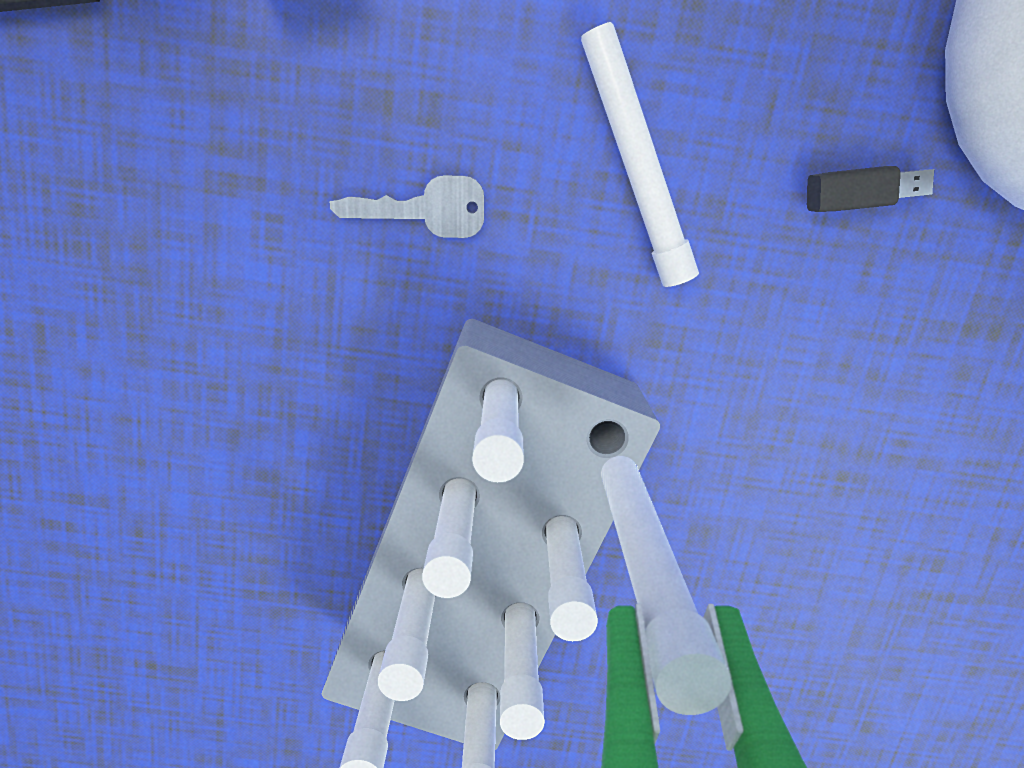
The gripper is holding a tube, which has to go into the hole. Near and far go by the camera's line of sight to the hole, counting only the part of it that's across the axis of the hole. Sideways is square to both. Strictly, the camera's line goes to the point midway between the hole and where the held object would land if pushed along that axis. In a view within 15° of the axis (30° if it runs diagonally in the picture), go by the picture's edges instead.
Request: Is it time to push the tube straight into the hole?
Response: Yes. It's lined up and straight, so slide it straight in.

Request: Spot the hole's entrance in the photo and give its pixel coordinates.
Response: (607, 438)

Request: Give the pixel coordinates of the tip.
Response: (619, 471)

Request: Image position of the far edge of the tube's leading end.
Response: (624, 485)

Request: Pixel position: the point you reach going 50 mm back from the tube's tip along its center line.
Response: (653, 570)

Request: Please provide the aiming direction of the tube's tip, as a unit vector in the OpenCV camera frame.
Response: [0.00, -0.31, 0.95]

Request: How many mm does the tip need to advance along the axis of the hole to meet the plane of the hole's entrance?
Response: 24.6 mm

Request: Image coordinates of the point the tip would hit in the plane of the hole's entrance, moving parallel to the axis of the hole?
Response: (607, 438)

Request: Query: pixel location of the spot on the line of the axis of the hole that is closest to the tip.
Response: (619, 471)
